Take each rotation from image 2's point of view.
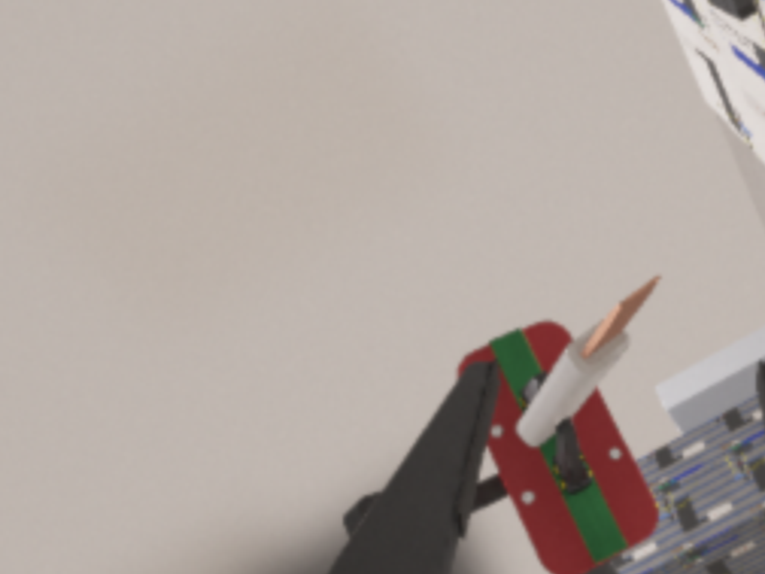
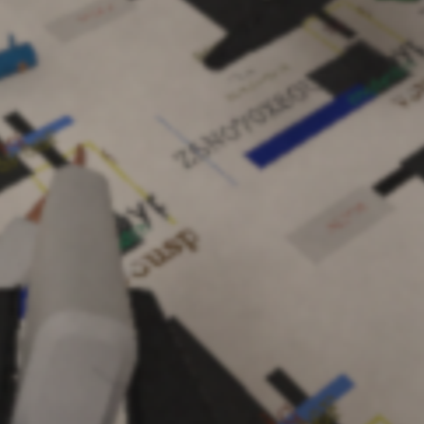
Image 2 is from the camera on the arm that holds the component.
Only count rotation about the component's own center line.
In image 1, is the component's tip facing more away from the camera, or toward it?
toward
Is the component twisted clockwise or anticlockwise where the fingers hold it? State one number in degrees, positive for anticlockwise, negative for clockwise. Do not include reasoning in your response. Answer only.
-15
